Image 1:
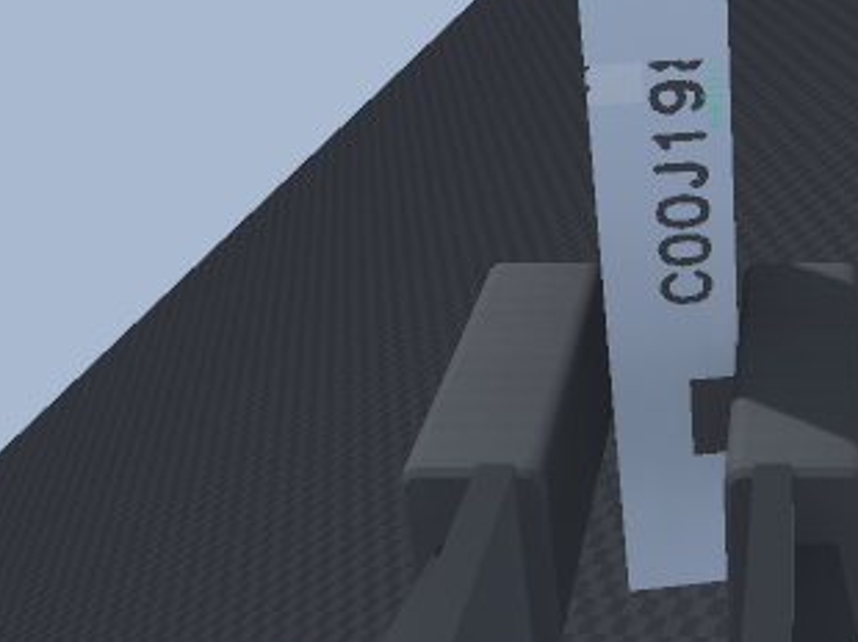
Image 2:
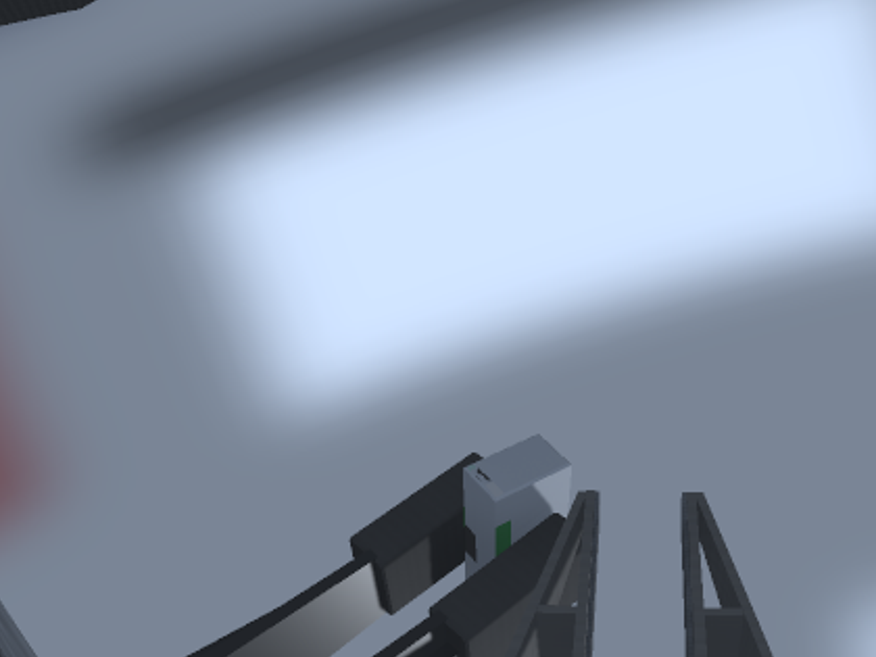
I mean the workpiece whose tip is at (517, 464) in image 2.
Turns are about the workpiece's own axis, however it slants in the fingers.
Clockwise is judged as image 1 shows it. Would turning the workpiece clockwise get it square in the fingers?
yes
